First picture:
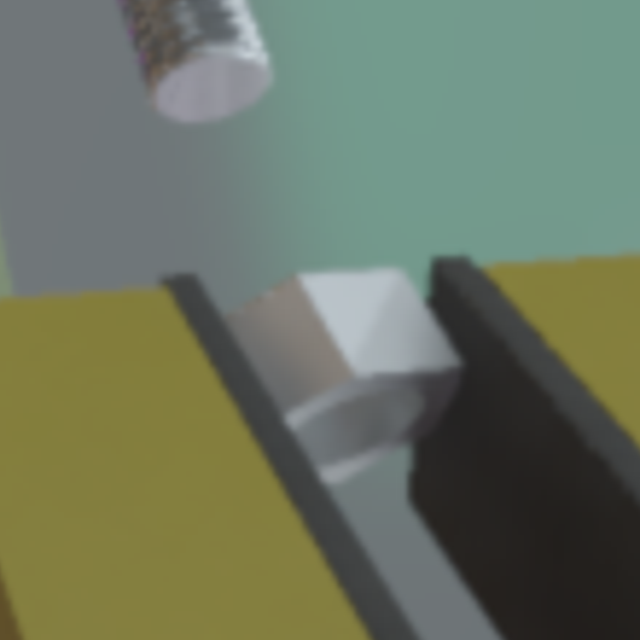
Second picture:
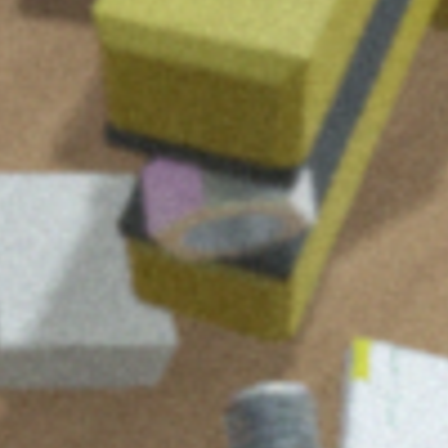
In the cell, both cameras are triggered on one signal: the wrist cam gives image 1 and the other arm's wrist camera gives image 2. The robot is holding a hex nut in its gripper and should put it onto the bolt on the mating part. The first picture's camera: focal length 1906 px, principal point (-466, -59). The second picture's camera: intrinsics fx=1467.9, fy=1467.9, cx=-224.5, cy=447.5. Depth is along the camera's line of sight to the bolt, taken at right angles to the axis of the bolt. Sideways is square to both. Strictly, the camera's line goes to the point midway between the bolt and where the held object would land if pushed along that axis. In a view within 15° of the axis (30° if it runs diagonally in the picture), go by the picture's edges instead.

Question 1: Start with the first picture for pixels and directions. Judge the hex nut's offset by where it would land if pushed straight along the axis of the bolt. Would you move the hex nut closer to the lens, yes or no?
Yes
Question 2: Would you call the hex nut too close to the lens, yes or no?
No
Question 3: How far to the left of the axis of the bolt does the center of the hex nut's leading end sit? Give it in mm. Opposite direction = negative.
0.1
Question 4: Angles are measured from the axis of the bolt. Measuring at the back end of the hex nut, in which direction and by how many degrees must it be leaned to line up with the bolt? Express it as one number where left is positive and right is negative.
+10°
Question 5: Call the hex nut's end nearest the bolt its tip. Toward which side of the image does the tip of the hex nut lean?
Left
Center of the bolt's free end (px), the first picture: (211, 88)
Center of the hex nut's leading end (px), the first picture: (289, 329)
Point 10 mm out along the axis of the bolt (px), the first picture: (271, 265)
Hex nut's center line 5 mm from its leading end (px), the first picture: (345, 429)
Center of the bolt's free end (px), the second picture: (267, 402)
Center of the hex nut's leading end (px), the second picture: (232, 232)
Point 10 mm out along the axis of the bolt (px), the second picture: (248, 268)
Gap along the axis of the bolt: 12.9 mm
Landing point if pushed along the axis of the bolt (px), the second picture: (256, 403)
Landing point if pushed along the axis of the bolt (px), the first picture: (210, 97)
